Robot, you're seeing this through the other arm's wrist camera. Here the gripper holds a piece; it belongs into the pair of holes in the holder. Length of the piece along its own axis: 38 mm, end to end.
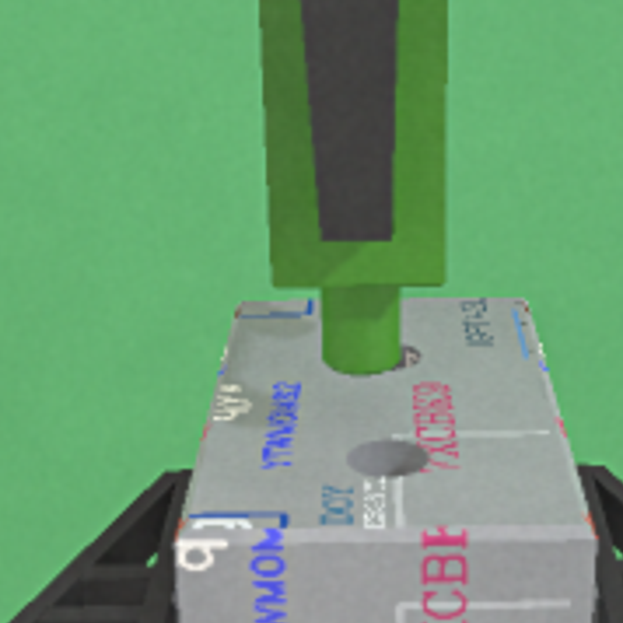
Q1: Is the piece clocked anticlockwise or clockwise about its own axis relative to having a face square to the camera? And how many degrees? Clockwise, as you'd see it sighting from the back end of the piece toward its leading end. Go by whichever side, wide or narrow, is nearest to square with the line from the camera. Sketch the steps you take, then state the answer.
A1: Across its leading end, its midline runs from (328, 321) to (397, 320)
Square to the camera, that would run from (328, 322) to (397, 320)
So it's rolled about 1° clockwise
Answer: 1° clockwise
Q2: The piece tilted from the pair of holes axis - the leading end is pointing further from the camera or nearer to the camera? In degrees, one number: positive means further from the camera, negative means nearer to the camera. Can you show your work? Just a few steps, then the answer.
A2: If it were straight, the piece would be seen about 69° from end-on
It's seen about 72° from end-on
Its back end leans 72 - 69 = 3° further from the camera, so its leading end points nearer to the camera
Answer: -3
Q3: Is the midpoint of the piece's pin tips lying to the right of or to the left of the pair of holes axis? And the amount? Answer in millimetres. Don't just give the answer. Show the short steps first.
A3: Leading end at (363, 321), pair of holes at (386, 403)
Gap along the axis ≈ 9.2 mm
Pushed straight in, it lands at (364, 403)
Its miss has a component of 22.3 px to the left
Scale that way ≈ 9.61 px/mm
Offset = 22.3 / 9.61 = 2.3 mm
Answer: 2.3 mm left
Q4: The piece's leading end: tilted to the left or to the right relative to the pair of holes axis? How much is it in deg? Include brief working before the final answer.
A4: Leading end at (363, 321)
10 mm back along its center line: (361, 224)
If it were straight, that would be at (361, 226)
The difference has a component of 0.1 px to the right
At about 10.18 px/mm, that's 0.1 / 10.18 = 0.0 mm
Its back end leans asin(0.0 / 10) = 0° that way
Answer: 0°
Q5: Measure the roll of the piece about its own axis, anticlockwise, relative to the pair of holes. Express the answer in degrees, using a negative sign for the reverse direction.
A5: 0
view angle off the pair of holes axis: 65°
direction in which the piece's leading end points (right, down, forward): [0.01, 0.93, 0.37]
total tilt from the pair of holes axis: 3°
